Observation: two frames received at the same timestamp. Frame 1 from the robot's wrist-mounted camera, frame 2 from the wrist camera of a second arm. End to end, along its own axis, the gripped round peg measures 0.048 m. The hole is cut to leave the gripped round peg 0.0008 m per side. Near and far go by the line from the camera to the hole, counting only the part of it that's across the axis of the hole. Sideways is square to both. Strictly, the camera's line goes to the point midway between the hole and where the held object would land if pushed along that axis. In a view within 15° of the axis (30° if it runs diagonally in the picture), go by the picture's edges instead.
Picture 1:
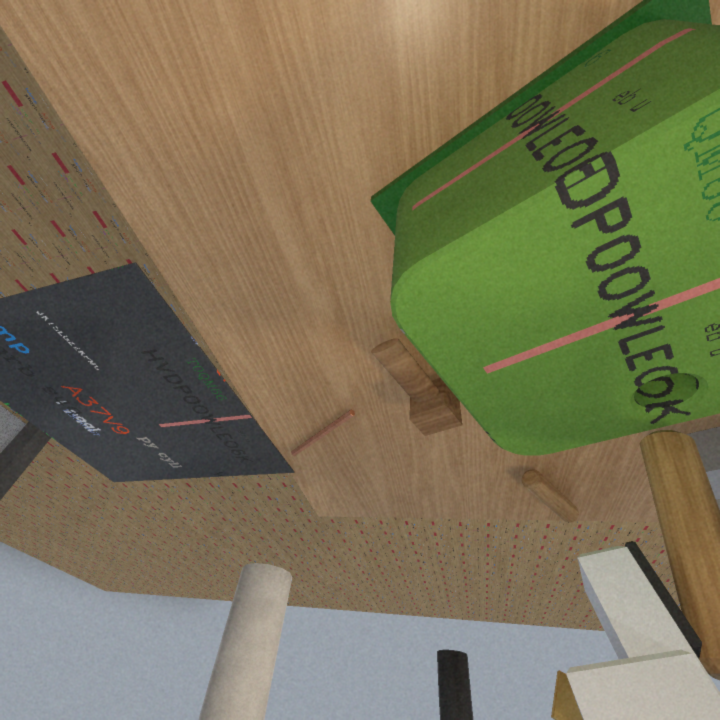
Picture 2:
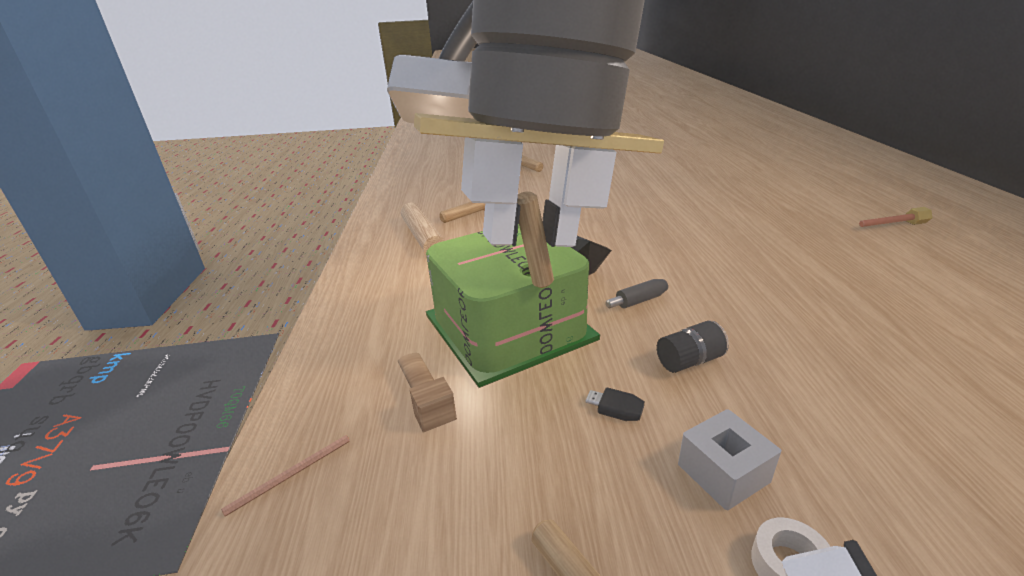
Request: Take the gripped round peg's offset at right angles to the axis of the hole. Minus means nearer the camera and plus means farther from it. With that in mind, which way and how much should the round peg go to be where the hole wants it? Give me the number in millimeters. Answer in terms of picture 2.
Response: +15.6 mm

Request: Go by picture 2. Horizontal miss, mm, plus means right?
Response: 5.0 mm

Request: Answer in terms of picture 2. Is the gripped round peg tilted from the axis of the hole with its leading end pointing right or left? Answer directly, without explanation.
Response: right

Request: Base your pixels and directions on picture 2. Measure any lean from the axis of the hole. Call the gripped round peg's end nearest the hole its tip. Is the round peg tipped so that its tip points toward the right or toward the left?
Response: Its tip points toward the right.

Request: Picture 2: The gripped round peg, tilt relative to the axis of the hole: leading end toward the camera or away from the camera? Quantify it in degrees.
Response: away, 3°

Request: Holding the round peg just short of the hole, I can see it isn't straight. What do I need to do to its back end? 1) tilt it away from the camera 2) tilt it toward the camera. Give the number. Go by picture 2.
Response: 1
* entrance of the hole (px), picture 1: (668, 395)
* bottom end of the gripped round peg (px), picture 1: (664, 438)
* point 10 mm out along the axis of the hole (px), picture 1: (691, 431)
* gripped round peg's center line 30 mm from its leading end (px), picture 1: (703, 565)
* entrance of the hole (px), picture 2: (533, 269)
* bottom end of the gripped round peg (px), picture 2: (543, 283)
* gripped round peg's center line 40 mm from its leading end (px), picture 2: (528, 211)
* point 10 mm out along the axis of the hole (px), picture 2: (533, 252)
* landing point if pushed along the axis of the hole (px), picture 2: (543, 284)
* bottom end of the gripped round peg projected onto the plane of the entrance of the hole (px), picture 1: (663, 435)
